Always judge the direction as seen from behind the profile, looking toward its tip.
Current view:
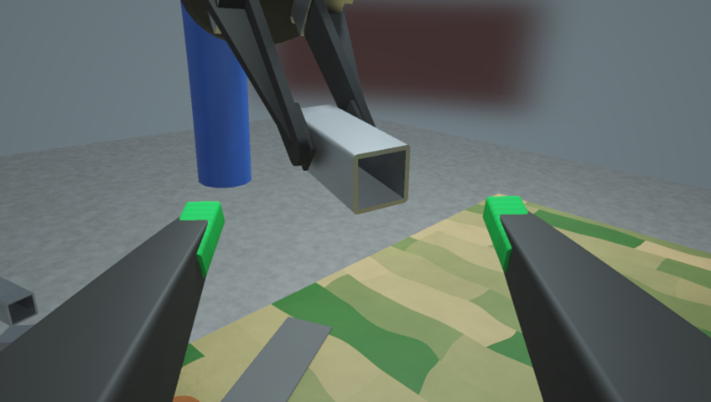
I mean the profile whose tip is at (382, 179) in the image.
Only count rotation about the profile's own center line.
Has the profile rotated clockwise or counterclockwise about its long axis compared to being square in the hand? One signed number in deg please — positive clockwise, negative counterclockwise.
5

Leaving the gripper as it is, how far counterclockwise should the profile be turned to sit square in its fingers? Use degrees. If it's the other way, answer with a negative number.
5
